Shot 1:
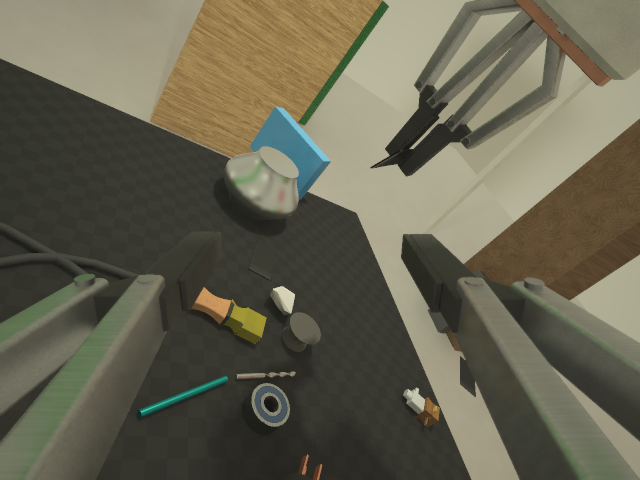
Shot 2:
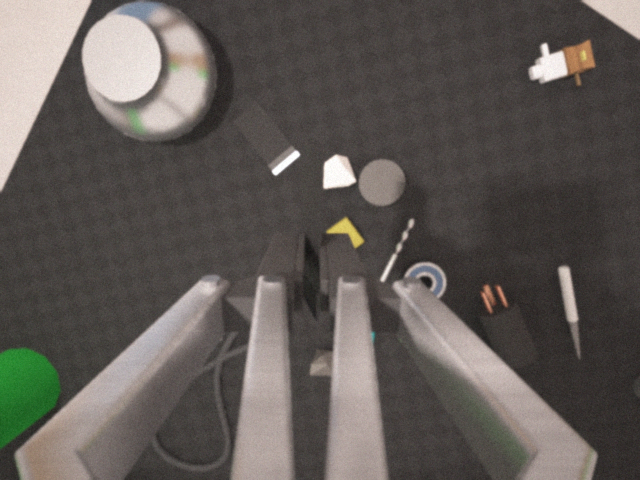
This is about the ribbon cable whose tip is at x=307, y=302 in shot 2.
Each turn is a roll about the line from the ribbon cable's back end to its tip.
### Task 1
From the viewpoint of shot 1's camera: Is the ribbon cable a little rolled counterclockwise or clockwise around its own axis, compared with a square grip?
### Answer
Clockwise

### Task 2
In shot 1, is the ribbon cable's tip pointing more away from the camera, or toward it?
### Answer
Toward

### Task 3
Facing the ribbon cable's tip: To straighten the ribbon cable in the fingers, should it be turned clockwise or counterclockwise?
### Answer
Counterclockwise
